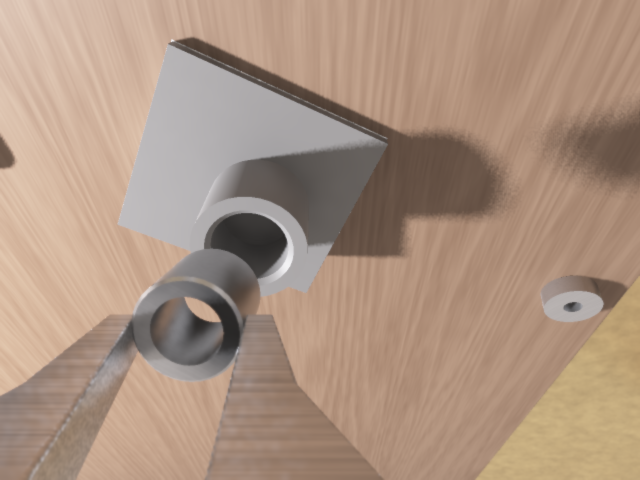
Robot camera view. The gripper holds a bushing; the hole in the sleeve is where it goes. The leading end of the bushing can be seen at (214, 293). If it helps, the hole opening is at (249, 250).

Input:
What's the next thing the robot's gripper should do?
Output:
Tilt the bushing's rear end 7° right and 15° farther from the camera, pivoting on its leading end. Move the bushing 7.3 mm right and 3.1 mm farther from the camera. Then push it straight in.
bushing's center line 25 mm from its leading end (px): (189, 328)
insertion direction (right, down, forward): [-0.01, -0.51, 0.86]
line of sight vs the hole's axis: 32°
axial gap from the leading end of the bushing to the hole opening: 33.4 mm
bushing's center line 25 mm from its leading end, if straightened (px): (195, 352)
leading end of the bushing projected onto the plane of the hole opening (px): (231, 238)
